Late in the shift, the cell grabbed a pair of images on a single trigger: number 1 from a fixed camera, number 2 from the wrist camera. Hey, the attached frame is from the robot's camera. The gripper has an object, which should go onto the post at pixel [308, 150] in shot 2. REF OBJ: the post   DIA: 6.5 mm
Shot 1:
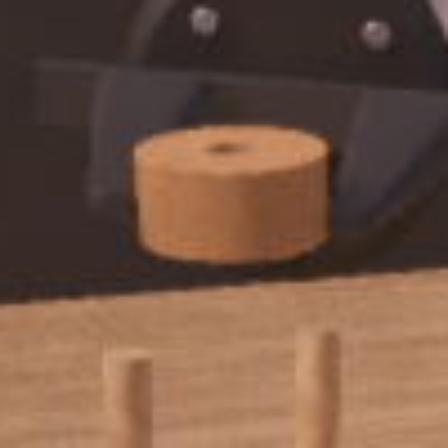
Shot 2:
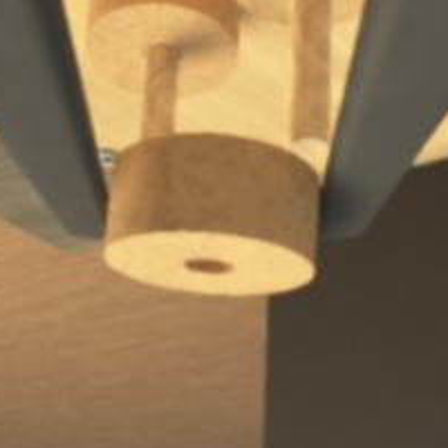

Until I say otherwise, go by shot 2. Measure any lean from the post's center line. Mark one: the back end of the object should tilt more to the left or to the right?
right
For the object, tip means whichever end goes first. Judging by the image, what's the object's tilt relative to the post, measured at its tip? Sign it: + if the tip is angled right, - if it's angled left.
3°
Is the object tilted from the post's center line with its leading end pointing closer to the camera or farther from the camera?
closer
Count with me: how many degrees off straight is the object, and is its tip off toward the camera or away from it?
6 degrees, toward the camera.
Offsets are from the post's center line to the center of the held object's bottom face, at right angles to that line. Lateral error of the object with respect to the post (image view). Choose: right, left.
Left
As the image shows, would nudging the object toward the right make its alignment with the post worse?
No
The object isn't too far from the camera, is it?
No, it isn't.
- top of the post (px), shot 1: [319, 326]
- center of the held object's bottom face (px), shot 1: [234, 236]
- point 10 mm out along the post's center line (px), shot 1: [321, 256]
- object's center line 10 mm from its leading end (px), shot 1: [231, 168]
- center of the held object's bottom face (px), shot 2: [216, 175]
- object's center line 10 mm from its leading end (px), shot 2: [210, 247]
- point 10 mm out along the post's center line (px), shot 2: [307, 212]
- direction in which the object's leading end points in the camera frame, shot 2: [0.08, -0.99, 0.12]
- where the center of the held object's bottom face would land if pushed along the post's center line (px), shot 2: [219, 105]
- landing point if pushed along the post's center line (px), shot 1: [234, 308]
